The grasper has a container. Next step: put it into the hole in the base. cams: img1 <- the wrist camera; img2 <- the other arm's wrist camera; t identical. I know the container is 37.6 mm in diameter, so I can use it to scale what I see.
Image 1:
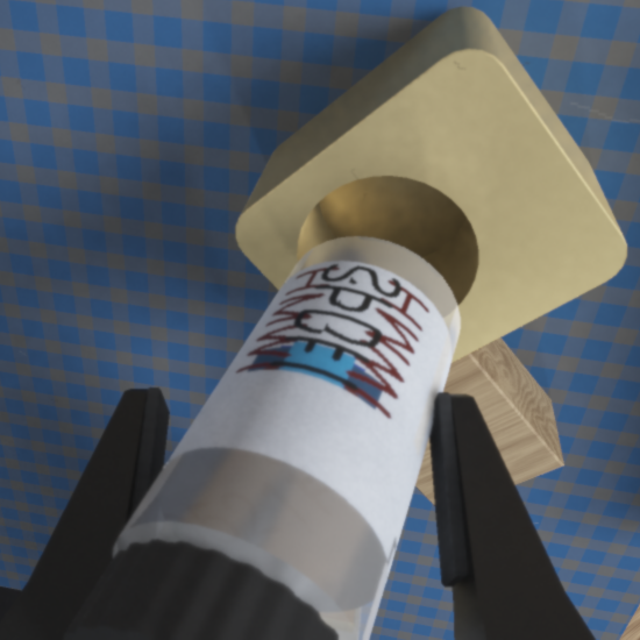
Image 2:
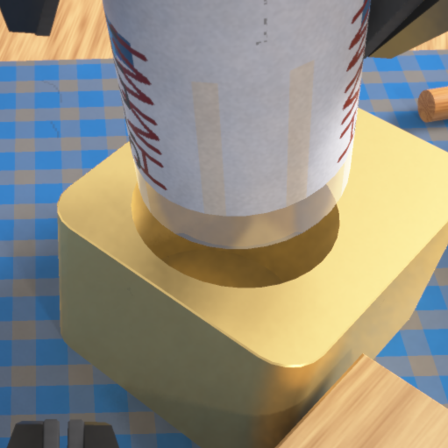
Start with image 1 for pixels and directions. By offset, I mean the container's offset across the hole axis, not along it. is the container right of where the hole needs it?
no

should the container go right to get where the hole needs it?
yes

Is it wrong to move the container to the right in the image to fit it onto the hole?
No

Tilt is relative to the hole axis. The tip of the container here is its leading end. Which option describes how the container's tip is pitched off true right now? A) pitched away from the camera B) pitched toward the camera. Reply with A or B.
B

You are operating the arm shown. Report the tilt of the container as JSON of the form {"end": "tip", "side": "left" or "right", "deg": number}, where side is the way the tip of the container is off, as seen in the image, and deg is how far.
{"end": "tip", "side": "right", "deg": 10.9}

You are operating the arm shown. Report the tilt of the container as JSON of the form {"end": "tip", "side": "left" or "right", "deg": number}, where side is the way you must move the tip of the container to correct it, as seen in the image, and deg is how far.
{"end": "tip", "side": "left", "deg": 10.9}

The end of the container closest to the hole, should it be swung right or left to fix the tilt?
It should be swung left.

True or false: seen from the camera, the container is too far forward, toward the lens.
False
